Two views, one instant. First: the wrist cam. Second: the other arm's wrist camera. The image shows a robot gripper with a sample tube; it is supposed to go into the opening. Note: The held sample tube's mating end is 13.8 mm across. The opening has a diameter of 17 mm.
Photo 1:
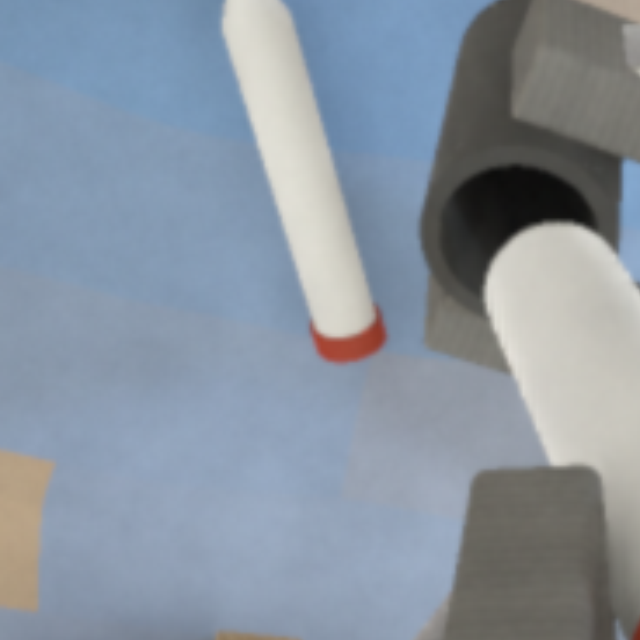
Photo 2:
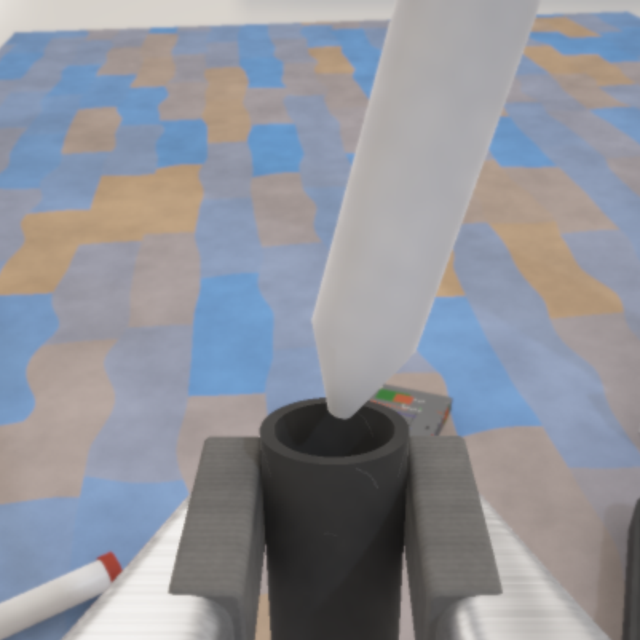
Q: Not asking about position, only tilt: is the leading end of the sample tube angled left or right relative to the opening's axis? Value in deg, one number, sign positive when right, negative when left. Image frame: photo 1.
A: -11
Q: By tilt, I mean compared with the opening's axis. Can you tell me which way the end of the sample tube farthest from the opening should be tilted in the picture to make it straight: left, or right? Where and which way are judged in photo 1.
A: Left
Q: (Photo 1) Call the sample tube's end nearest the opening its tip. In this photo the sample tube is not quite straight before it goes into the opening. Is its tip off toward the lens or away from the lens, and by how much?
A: Away from the lens, 12°
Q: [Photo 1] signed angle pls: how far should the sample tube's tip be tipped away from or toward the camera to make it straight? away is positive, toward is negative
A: -12°
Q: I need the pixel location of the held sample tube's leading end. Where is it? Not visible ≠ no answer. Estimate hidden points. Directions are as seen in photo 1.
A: (535, 253)
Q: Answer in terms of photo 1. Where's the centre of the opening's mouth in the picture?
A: (519, 239)
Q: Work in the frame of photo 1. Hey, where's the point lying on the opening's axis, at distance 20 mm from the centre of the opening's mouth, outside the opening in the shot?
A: (506, 337)
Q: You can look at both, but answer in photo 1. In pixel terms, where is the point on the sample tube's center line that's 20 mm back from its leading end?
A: (569, 318)
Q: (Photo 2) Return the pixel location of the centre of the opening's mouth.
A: (334, 428)
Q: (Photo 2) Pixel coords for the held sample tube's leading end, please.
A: (340, 411)
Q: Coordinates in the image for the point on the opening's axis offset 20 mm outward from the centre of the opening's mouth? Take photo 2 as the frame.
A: (334, 287)
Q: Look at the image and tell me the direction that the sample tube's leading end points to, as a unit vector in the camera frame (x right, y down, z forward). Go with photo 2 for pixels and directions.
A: [-0.23, 0.76, 0.61]
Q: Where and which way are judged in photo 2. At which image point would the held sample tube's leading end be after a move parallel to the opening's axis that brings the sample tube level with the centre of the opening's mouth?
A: (340, 433)
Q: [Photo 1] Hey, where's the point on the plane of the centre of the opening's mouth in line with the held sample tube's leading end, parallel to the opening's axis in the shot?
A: (537, 238)
